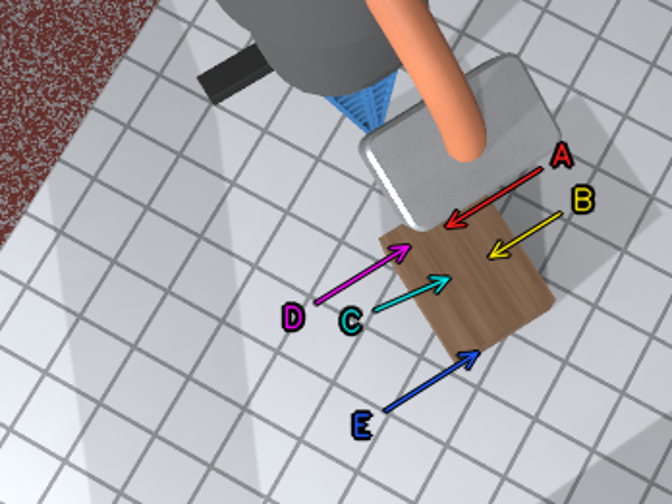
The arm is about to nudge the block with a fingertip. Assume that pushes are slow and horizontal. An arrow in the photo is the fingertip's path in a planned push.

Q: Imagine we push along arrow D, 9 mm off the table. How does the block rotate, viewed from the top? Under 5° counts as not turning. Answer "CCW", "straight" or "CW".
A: CW
